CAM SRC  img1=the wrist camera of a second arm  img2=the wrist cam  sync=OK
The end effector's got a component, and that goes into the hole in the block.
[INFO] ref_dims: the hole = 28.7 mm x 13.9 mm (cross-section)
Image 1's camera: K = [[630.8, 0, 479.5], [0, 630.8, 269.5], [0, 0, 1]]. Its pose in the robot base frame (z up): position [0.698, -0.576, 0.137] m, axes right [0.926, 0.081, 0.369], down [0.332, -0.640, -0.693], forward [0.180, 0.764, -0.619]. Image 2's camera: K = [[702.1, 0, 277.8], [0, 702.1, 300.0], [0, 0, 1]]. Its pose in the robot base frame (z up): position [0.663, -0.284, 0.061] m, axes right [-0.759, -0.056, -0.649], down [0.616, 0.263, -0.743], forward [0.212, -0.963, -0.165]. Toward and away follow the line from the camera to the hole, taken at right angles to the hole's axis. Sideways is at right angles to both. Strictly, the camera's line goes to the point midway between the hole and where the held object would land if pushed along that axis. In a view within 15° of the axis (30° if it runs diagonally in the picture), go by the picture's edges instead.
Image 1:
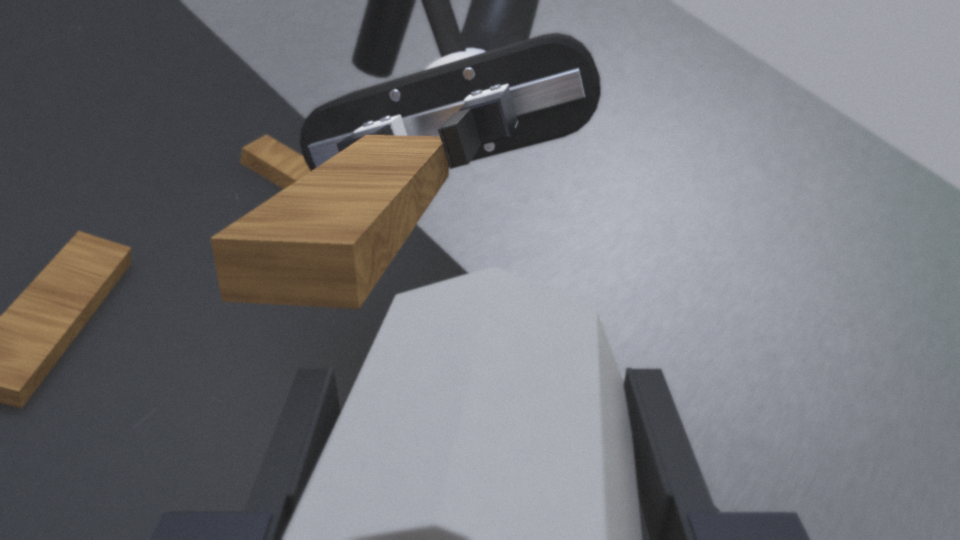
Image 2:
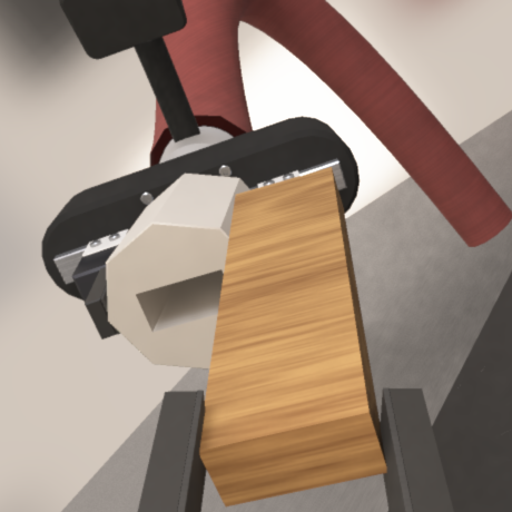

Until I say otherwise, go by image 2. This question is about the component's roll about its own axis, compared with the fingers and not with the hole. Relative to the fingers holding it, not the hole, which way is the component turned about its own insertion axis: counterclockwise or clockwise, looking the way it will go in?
Counterclockwise
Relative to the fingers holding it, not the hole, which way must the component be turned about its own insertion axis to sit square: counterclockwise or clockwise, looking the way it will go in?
Clockwise
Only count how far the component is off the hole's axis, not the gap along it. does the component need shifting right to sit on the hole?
no
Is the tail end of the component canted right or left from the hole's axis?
right
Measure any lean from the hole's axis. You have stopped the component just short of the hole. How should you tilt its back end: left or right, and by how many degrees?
Left, 4.5°
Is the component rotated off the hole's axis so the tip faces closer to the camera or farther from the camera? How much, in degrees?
closer, 5.7 degrees
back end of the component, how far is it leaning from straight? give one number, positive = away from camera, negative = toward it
+5.7°
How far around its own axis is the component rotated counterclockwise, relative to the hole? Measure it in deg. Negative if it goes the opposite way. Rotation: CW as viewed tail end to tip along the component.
-1.2
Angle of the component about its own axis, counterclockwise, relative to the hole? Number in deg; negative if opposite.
-1.2
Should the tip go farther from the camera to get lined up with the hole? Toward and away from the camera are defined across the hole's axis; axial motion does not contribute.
yes
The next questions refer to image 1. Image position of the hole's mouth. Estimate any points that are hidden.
(492, 381)
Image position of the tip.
(285, 273)
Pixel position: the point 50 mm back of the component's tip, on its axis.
(361, 199)
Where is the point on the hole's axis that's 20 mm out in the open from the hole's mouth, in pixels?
(502, 324)
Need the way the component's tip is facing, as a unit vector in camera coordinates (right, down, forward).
[-0.13, 0.39, -0.91]
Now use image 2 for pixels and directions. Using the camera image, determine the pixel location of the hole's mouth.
(186, 301)
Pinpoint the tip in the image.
(289, 201)
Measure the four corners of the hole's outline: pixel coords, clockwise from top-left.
(135, 294), (221, 269), (237, 308), (152, 332)
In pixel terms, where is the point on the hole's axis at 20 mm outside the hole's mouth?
(174, 331)
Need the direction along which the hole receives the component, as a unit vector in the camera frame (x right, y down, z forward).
[0.05, -0.43, 0.90]
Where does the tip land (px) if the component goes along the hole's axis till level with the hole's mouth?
(290, 200)
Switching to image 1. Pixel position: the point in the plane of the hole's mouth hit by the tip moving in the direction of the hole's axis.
(282, 276)
